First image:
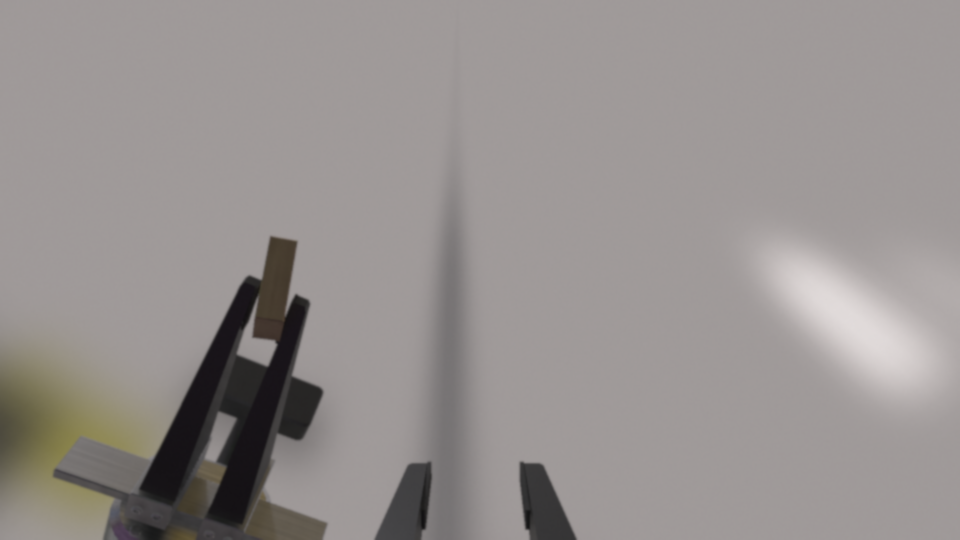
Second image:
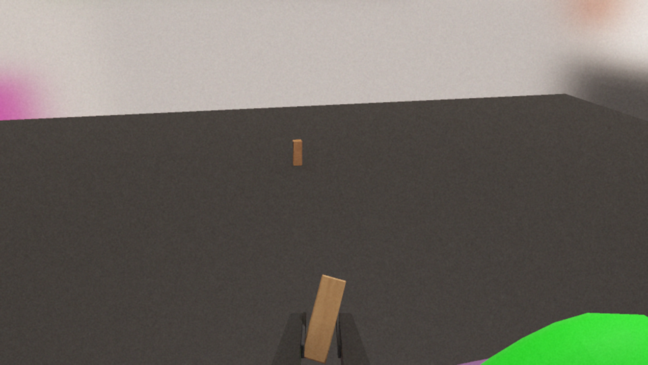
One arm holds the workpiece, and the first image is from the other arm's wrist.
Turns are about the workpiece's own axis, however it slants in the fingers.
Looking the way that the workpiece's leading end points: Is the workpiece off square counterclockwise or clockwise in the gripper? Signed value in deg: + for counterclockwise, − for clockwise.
-15

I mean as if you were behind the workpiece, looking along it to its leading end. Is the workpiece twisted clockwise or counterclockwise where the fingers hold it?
Clockwise

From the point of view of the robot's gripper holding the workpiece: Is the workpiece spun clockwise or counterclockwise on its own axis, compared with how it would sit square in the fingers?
Clockwise

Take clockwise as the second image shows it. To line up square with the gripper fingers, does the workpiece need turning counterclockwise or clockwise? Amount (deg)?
15° counterclockwise

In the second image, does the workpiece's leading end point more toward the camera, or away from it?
Away
